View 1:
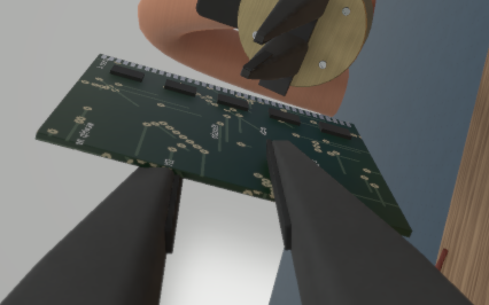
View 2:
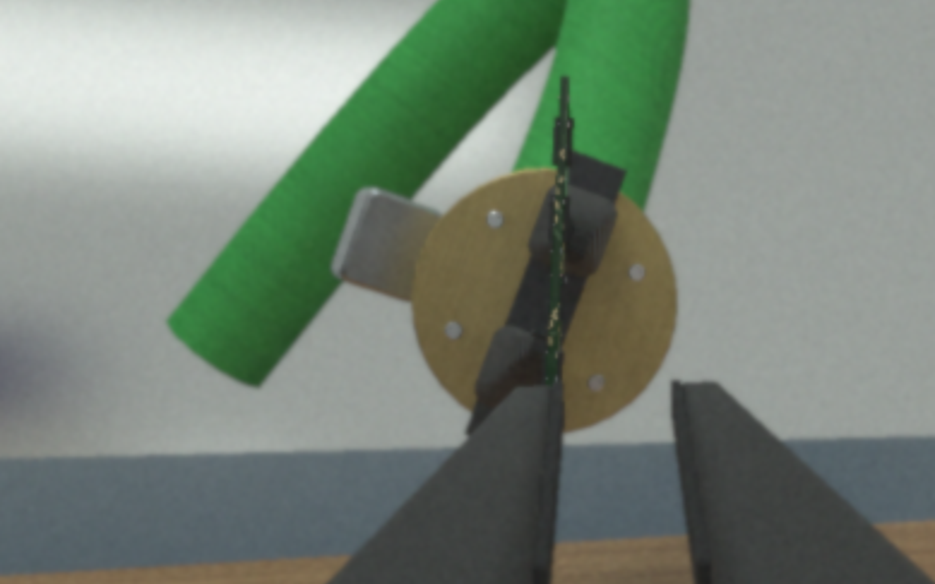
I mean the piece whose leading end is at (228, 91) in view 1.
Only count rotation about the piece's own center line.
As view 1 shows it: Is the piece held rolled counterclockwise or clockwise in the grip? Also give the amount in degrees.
17.6 deg clockwise
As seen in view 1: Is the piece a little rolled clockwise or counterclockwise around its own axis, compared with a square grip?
clockwise
